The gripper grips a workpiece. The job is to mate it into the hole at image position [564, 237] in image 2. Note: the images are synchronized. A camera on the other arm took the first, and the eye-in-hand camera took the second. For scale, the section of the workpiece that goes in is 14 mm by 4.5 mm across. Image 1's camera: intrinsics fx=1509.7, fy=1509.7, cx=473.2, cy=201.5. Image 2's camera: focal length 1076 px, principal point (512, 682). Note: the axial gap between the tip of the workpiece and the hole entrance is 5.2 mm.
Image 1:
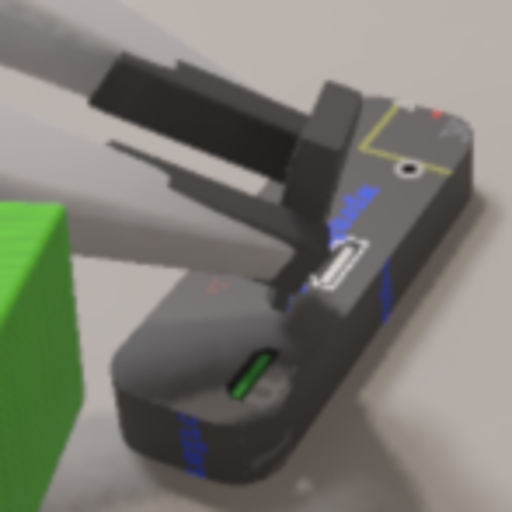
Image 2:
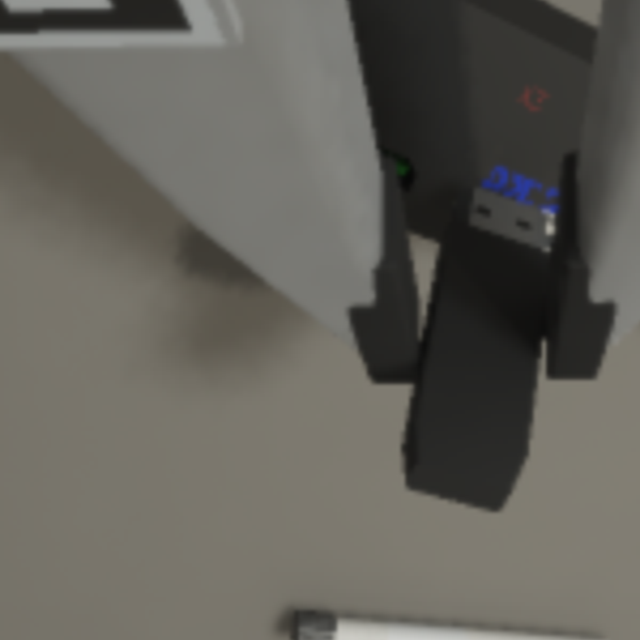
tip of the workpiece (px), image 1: (285, 280)
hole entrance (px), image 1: (336, 262)
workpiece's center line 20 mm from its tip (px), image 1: (302, 219)
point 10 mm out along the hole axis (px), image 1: (335, 221)
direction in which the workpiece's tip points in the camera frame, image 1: [-0.25, 0.57, 0.78]
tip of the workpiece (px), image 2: (502, 207)
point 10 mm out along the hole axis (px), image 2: (577, 275)
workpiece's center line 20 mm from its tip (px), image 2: (486, 311)
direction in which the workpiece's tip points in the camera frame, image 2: [0.11, -0.92, 0.38]
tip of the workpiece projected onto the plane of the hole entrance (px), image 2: (496, 187)
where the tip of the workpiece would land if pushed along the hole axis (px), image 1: (286, 301)
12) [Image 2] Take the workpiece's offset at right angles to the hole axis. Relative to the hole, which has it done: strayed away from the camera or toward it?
toward
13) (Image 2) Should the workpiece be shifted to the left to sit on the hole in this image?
No
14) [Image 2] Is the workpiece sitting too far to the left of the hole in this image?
Yes
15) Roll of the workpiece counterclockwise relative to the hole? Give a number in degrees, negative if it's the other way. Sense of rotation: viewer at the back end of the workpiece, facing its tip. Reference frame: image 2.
11.2
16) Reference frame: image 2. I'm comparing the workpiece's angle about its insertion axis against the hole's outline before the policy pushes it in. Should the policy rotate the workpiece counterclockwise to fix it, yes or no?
No.
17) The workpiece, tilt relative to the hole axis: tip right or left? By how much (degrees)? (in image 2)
19.7 degrees right
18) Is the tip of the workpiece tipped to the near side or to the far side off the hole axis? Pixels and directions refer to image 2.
near side
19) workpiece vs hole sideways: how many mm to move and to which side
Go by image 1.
10 mm, right
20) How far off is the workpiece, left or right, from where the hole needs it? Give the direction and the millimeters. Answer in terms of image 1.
10 mm left
